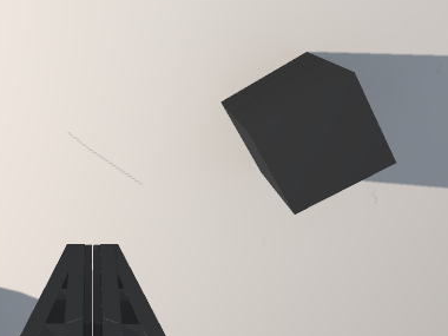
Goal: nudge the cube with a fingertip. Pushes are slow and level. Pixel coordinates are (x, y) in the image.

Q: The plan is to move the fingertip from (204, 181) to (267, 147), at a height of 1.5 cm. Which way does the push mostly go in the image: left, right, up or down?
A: right

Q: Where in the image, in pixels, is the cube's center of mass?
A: (300, 129)

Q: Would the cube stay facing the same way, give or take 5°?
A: Yes.
